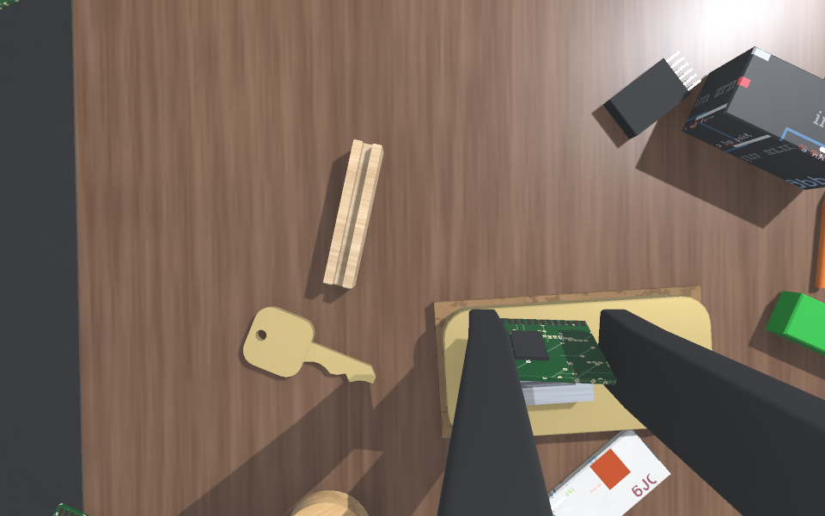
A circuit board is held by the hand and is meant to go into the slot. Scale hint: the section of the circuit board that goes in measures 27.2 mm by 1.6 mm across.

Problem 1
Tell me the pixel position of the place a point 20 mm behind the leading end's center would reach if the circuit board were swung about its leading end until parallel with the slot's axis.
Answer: x=559, y=333
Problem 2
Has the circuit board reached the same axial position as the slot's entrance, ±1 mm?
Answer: No
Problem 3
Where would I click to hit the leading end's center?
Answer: x=539, y=321
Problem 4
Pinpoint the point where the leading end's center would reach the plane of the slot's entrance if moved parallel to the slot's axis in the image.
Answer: x=533, y=317
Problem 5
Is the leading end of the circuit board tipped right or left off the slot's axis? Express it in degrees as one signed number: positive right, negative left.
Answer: +6
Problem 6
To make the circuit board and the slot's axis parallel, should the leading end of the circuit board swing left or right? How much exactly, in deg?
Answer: 6 degrees left
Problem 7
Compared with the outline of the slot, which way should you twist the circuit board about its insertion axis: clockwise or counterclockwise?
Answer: Twist it counterclockwise.
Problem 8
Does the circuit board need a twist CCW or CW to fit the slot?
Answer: It needs a 4° twist CCW.
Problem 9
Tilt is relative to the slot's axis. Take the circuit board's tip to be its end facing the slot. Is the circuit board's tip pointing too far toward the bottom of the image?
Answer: No
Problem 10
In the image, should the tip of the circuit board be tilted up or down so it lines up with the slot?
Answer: down
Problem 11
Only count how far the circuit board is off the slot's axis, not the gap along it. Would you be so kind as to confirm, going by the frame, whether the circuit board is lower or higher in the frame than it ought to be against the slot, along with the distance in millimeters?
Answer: Higher, 22.0 mm
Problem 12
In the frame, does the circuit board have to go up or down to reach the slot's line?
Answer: It has to go down in the frame.
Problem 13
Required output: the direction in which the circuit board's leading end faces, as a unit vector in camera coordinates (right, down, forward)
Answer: [0.10, -0.31, 0.95]
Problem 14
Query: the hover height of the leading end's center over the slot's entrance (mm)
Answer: 7.6
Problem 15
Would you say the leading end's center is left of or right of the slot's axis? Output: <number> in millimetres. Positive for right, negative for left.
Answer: -0.1
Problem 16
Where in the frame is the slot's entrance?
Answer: x=533, y=384
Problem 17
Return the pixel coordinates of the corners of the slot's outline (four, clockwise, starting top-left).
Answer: x=491, y=383, x=575, y=378, x=575, y=384, x=492, y=390
